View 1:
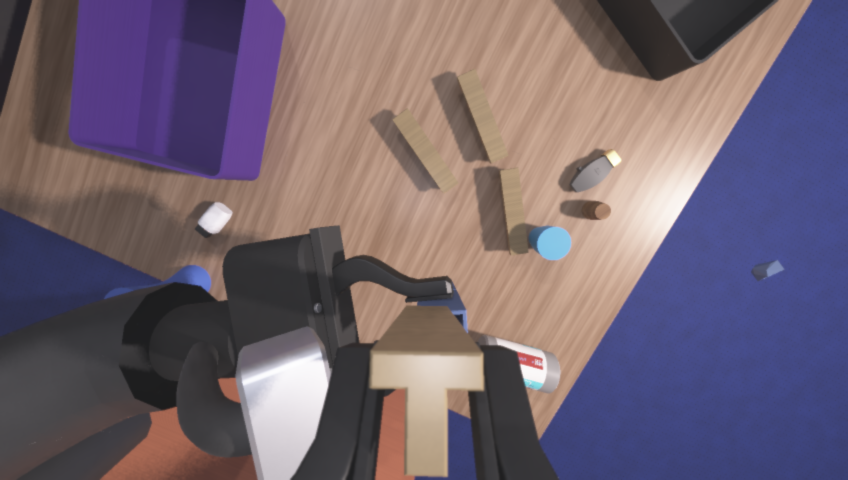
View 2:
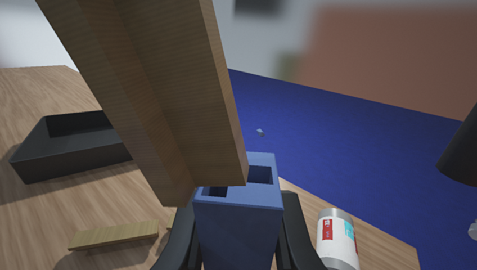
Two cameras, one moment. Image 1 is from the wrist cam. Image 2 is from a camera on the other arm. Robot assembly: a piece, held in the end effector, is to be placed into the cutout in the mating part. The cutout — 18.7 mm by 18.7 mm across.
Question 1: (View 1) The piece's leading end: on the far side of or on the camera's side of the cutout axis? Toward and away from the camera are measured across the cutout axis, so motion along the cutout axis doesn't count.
Camera's side
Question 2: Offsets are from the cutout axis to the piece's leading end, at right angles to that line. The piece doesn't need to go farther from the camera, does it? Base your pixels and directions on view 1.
Yes, it does.
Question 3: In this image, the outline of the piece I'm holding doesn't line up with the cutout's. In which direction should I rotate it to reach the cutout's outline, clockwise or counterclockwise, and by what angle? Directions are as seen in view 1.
Counterclockwise, 5°.
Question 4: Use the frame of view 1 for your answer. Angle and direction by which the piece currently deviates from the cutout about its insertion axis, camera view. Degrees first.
5° clockwise
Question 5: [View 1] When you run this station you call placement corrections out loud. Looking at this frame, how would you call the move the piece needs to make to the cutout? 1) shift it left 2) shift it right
2
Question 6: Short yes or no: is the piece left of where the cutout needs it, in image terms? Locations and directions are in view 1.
Yes
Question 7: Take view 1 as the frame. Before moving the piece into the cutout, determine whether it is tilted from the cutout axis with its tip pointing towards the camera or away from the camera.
Away
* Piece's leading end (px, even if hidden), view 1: (426, 326)
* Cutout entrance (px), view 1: (443, 335)
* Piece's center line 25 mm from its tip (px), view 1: (426, 337)
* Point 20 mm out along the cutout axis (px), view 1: (447, 356)
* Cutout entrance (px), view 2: (240, 172)
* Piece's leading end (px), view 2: (213, 177)
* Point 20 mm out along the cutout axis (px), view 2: (241, 109)
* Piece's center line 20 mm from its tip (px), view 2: (185, 102)
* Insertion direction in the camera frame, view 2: [0.00, 0.87, 0.49]
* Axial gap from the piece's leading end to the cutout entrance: 4.3 mm
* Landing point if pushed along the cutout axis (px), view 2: (214, 189)
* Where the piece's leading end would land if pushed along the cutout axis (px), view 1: (426, 323)
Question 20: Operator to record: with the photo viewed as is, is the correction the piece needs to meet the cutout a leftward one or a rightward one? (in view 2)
Rightward
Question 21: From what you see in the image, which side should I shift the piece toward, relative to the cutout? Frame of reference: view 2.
The right
